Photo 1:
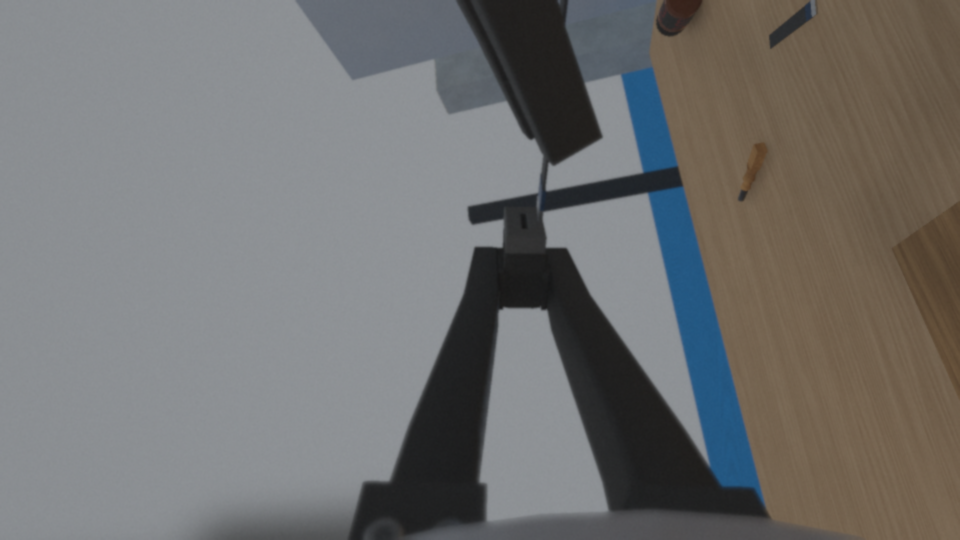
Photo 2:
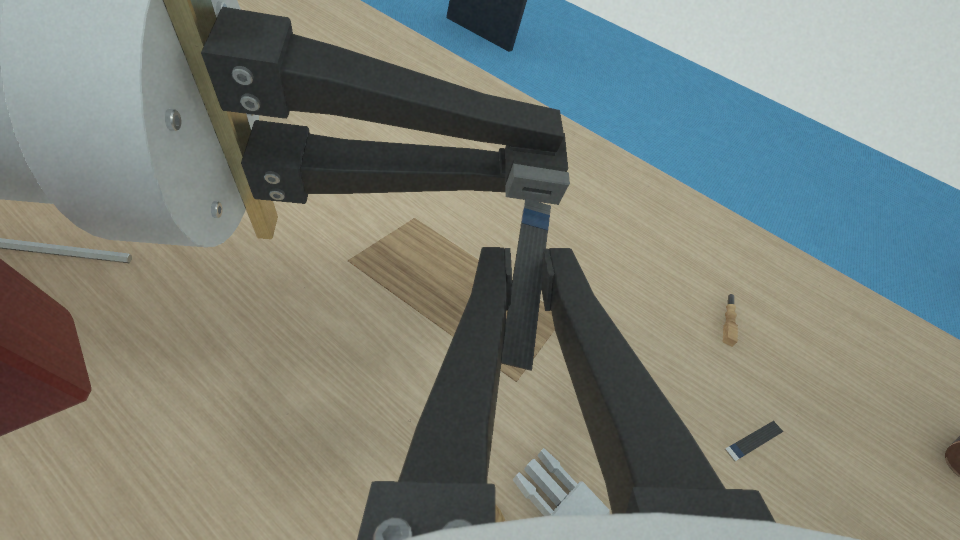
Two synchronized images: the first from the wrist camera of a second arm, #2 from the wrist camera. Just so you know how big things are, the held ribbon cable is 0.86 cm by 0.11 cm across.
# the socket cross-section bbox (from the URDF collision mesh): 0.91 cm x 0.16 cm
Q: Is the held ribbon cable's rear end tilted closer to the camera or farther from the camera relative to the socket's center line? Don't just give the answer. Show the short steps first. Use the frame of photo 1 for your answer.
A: Tip at (539, 214)
30 mm back along its center line: (552, 103)
If it were straight, that would be at (549, 97)
The difference has a component of 4.3 px closer to the camera
At about 0.99 px/mm, that's 4.3 / 0.99 = 4.3 mm
Its rear end leans asin(4.3 / 30) = 8° that way, so its tip points farther from the camera
=> closer
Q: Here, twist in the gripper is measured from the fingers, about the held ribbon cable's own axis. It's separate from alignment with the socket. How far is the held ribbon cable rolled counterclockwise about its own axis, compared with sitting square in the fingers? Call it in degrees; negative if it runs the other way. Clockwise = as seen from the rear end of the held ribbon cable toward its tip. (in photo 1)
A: -14
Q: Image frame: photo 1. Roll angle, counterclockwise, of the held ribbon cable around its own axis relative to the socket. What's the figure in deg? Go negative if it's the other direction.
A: -2
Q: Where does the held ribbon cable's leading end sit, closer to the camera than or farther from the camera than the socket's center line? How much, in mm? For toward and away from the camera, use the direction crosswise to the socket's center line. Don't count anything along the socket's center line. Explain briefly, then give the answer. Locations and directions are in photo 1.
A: Photo 1: tip at (539, 214), socket at (524, 220)
Photo 2: tip at (537, 202), socket at (537, 191)
Let g be the gap along the axis, d the offset away from photo 1's camera, and s the offset to the right in photo 1
s ≈ 3.9 mm
In photo 1 it looks 1.7 mm out along the axis: 0.9 g + 0.44 d - 0.01 s = 1.7
In photo 2 it looks 0.0 mm across the axis (right is positive): 0.9 d - 0.43 s = 0.0
Solving: g = 1.0 mm, d = 1.9 mm
=> 1.9 mm farther
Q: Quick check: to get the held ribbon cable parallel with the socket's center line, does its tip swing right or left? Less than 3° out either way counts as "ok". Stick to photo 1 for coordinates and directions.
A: ok
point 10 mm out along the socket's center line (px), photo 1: (526, 185)
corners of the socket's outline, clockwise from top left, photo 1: (520, 213), (526, 213), (528, 228), (522, 228)
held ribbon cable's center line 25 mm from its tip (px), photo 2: (529, 267)
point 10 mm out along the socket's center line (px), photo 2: (538, 216)
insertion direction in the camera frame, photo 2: [0.02, -0.86, 0.51]
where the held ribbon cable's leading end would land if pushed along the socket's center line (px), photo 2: (537, 200)
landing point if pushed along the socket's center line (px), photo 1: (539, 218)
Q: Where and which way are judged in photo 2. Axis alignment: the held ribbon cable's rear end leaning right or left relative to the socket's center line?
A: left
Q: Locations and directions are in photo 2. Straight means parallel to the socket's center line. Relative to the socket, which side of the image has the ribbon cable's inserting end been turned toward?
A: Right
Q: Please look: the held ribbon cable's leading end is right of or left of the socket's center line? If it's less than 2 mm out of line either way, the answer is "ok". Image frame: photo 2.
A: ok
